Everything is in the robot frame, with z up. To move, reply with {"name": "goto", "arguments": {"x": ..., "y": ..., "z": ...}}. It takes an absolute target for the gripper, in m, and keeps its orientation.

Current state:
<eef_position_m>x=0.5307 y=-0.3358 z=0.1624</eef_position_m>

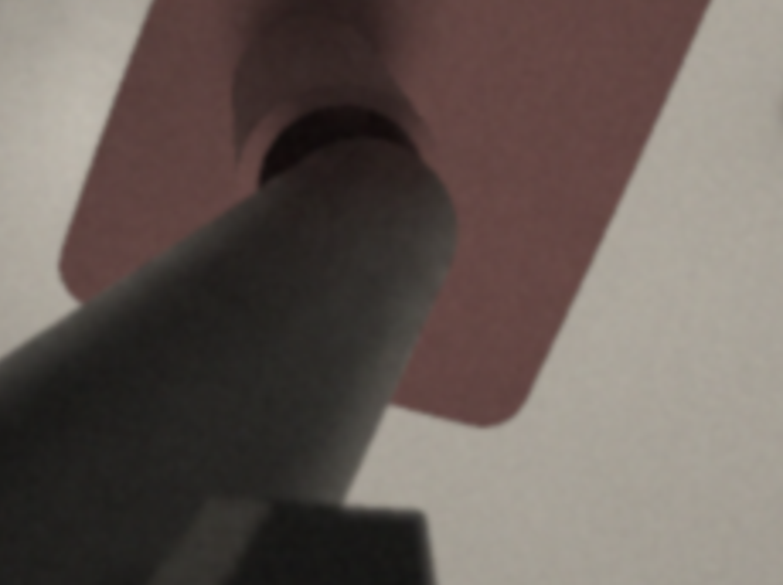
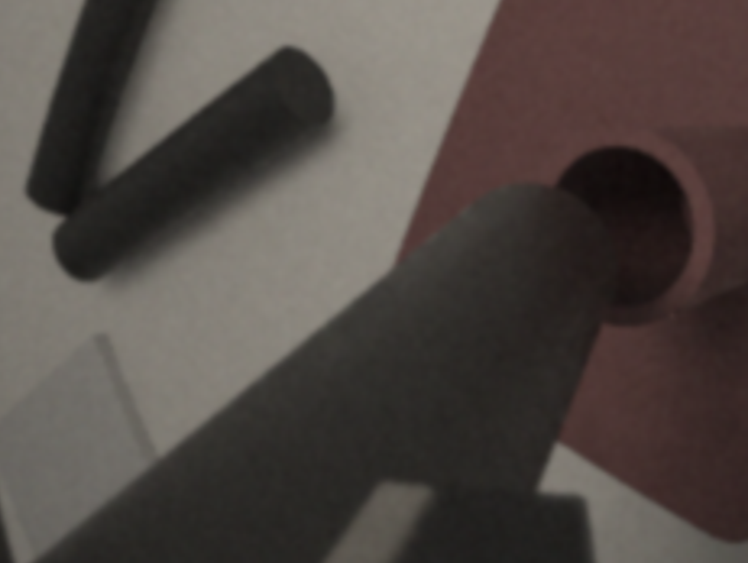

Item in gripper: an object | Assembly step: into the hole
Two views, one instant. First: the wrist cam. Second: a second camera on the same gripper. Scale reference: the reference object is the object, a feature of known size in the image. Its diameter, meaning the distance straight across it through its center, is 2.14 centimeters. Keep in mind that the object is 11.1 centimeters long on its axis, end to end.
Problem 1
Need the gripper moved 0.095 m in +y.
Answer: {"name": "goto", "arguments": {"x": 0.5307, "y": -0.2408, "z": 0.1624}}
